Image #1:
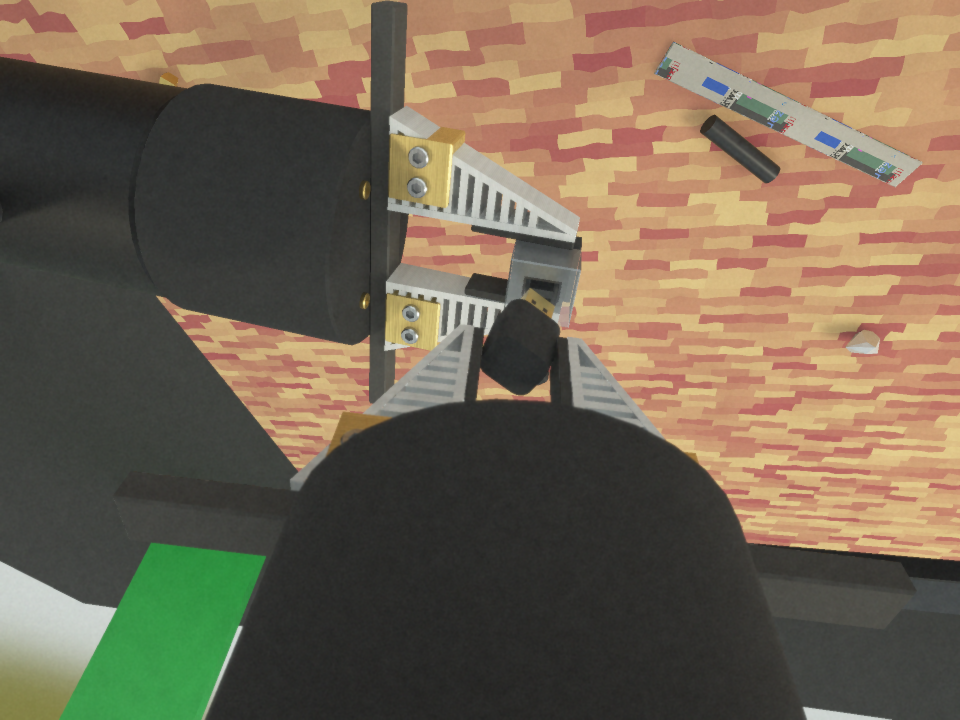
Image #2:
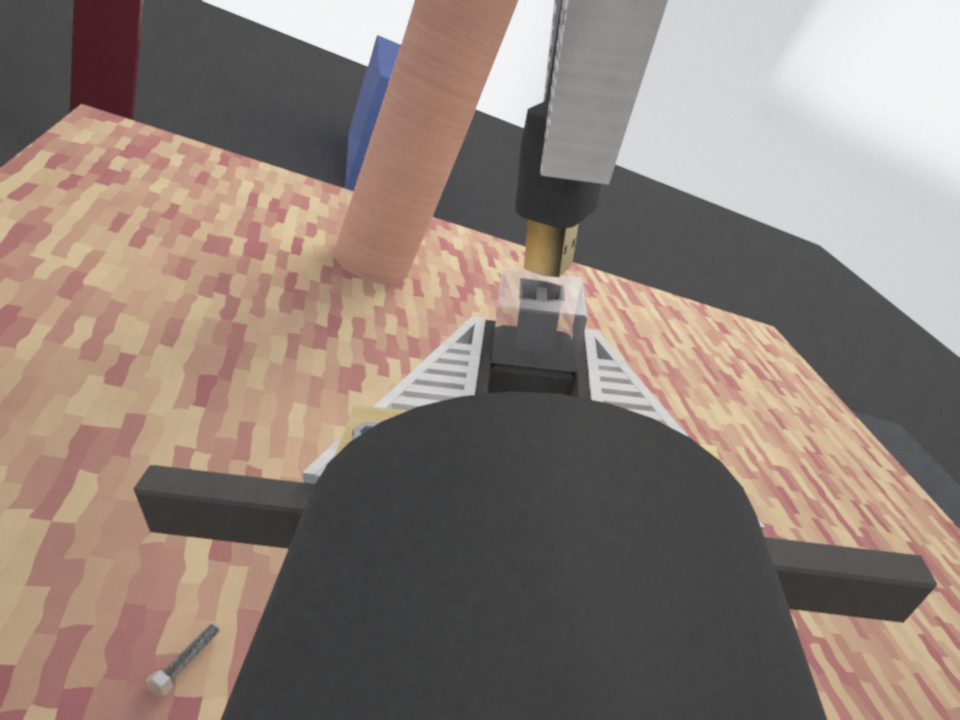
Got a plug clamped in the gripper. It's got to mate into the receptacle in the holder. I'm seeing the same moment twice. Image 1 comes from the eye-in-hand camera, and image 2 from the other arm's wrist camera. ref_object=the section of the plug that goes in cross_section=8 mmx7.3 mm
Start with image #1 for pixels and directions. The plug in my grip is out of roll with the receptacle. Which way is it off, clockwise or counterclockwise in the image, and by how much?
Clockwise, by 28°.
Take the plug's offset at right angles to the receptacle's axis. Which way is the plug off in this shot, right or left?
It's off to the left.
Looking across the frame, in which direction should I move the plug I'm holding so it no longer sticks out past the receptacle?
To the right.
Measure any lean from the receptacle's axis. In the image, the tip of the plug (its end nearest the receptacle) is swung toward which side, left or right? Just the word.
right
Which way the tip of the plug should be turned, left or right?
It should be turned to the left.
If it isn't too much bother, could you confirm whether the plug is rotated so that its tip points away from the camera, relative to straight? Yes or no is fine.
Yes
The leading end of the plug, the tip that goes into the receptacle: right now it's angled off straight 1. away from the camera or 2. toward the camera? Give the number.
1
